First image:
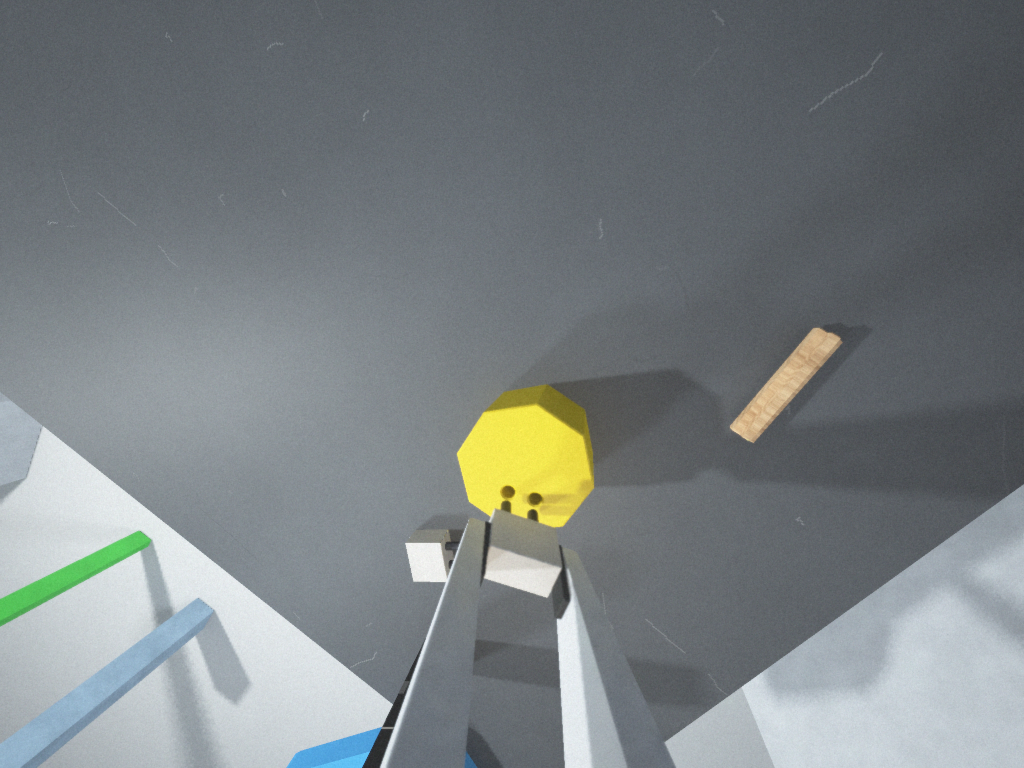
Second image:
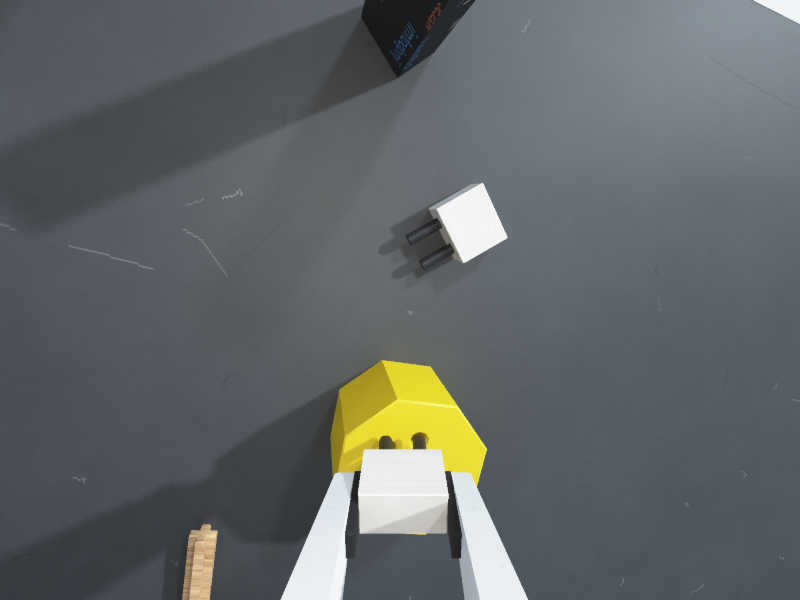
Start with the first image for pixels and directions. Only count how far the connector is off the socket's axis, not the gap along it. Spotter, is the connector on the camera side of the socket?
No

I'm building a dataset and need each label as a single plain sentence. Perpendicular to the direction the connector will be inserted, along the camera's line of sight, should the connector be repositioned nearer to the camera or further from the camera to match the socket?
It should be repositioned nearer to the camera.

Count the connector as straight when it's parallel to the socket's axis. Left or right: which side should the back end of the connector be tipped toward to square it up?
Left

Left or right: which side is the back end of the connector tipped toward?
Right

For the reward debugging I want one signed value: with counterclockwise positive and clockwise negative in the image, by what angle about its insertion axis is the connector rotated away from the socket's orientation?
-10.4°

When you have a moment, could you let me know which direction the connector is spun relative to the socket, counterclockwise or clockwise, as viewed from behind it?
Clockwise

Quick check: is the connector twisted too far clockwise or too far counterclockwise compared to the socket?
clockwise
